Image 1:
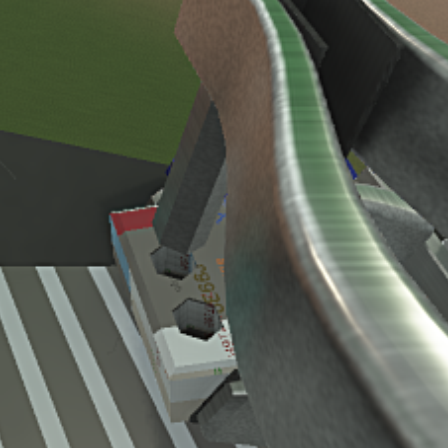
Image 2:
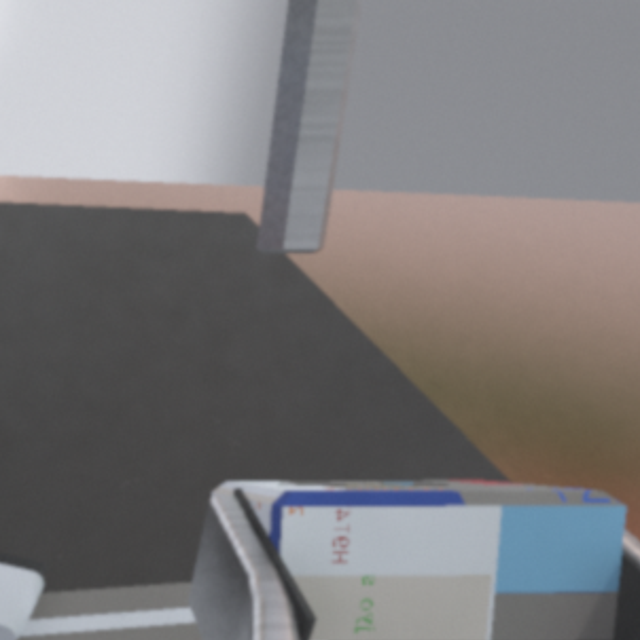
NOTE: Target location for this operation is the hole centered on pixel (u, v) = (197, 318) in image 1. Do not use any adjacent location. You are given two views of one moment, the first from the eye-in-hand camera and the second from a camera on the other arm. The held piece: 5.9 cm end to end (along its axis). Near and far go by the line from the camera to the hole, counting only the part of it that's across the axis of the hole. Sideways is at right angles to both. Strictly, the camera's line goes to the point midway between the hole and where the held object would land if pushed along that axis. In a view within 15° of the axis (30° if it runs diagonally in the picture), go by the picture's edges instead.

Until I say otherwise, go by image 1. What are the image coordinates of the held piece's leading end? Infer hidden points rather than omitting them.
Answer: (177, 235)
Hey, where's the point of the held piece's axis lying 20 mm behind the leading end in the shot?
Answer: (208, 152)
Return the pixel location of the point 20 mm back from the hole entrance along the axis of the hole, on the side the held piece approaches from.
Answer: (197, 254)
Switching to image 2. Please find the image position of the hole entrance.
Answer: (311, 484)
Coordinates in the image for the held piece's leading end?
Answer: (289, 251)
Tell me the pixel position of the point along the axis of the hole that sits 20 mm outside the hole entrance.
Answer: (320, 326)
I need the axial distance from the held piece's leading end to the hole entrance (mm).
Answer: 30 mm
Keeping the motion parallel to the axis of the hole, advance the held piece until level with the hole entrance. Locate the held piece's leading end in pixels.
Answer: (278, 482)
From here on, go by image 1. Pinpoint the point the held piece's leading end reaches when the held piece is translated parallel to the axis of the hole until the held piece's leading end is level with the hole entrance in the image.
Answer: (178, 334)
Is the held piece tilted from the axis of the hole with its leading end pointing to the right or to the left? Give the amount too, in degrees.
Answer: left, 14°
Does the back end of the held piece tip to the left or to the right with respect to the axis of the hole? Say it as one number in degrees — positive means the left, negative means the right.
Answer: -14
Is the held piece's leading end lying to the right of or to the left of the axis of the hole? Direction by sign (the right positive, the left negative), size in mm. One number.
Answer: -3
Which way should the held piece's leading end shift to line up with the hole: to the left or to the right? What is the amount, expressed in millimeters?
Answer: right, 3 mm
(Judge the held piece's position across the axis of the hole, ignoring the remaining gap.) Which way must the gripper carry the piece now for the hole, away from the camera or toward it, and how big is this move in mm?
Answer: Away from the camera, 4 mm.
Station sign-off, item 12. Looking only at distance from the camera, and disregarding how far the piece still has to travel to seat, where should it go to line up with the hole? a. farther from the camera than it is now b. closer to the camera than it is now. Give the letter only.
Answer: a
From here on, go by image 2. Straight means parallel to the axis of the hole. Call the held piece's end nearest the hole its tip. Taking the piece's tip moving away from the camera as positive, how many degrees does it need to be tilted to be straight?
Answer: -13°
